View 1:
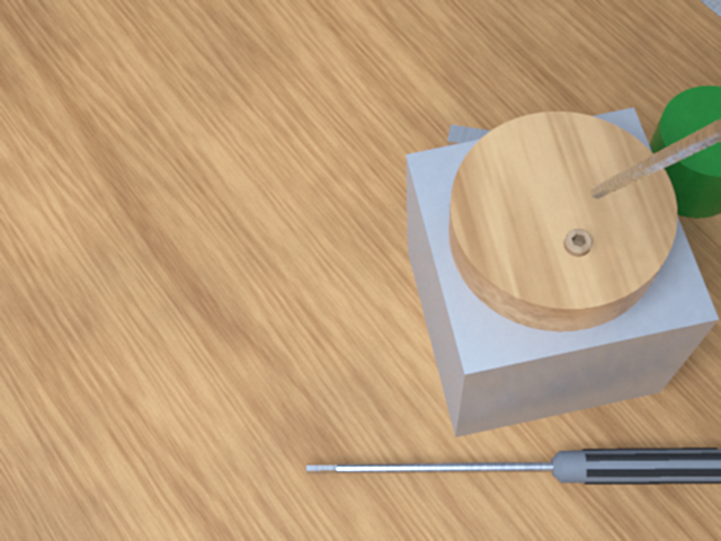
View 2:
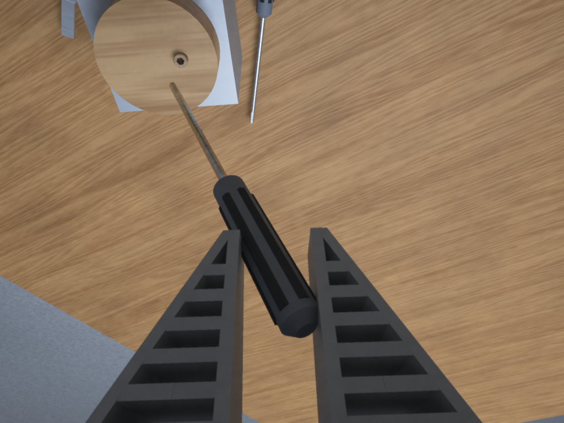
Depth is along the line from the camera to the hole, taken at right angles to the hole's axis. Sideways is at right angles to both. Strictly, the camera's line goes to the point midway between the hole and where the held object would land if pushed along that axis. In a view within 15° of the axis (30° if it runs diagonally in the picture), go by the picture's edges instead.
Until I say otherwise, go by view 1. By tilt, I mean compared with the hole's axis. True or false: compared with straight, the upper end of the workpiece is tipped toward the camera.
True
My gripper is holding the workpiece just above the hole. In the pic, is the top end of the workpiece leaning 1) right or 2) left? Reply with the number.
1
